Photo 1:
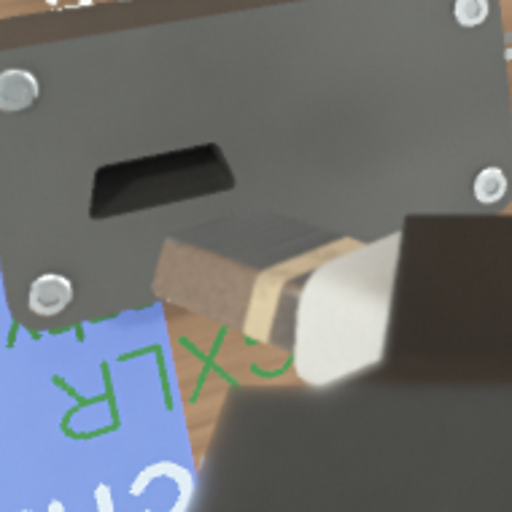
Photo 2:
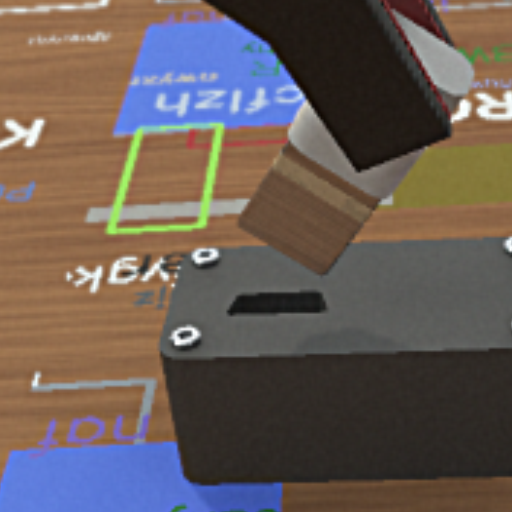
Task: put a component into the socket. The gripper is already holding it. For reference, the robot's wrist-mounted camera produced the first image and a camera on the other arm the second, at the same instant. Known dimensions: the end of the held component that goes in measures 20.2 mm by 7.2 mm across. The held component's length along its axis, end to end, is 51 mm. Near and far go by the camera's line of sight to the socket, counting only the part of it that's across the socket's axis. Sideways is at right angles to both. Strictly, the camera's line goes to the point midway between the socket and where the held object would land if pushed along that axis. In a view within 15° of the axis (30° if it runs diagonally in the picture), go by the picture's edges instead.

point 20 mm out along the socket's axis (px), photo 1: [182, 221]
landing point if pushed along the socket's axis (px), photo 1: [190, 206]
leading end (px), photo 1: [211, 245]
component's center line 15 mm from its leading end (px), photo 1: [297, 278]

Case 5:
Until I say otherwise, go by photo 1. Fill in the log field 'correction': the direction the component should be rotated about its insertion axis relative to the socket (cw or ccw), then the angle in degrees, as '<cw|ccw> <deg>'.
ccw 10
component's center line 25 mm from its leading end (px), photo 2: [345, 152]
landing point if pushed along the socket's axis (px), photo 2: [292, 316]
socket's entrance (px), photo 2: [278, 303]
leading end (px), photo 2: [284, 241]

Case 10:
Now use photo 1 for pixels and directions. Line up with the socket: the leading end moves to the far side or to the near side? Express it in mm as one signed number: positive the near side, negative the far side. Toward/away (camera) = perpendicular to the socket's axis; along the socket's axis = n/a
6
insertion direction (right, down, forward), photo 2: [0.06, 0.82, 0.57]

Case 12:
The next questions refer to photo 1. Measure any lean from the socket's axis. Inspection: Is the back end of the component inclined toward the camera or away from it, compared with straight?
The back end is inclined 20° away from the camera.
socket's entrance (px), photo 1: [161, 179]

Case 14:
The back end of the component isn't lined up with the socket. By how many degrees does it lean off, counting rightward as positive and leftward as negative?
+28°

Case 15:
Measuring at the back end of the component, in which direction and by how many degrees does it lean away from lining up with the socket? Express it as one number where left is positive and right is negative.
-28°
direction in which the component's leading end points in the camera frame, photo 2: [-0.49, 0.61, 0.62]

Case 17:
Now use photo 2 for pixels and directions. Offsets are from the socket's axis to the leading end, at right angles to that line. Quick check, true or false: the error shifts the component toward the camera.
True
